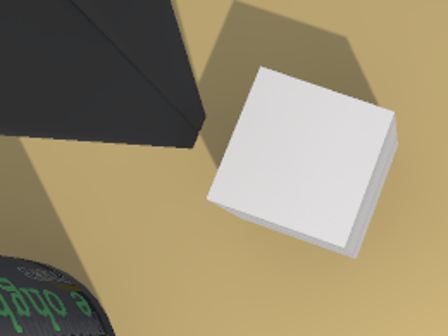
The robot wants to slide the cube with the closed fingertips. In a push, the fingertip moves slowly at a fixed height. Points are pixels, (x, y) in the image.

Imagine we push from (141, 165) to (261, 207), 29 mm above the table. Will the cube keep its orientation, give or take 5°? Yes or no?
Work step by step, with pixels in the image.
In the image, it goes mostly right.
The center of mass is at (311, 169). Projected to the push's height, it's at (305, 160).
The push's line passes below the center of mass.
Pushing right, below the center of mass, turns it counterclockwise.
Answer: No
